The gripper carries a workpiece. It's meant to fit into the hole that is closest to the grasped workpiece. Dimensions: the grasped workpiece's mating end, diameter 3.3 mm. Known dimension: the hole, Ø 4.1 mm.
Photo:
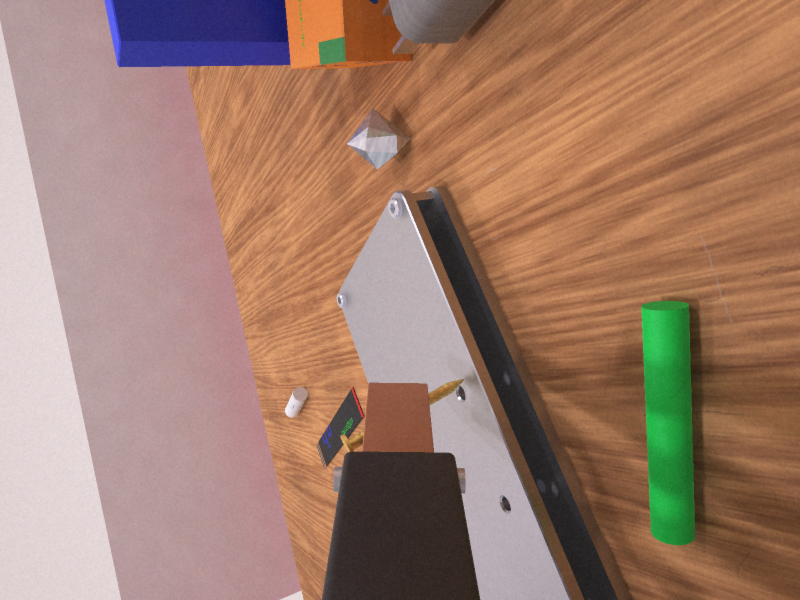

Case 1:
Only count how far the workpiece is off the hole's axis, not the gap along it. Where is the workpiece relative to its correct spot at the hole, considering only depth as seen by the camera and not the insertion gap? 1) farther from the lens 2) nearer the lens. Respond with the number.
2
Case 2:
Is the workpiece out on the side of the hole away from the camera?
No
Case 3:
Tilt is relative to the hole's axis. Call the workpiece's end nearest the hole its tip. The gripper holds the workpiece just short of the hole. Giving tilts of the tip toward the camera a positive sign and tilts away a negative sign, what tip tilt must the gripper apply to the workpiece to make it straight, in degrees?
-11.7°
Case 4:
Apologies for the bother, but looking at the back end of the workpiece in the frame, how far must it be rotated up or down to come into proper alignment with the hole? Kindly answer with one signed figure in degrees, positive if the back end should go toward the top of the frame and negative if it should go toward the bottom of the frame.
+12.6°
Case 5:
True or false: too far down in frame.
False
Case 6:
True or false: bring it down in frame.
True
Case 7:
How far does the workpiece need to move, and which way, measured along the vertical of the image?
4 mm toward the bottom
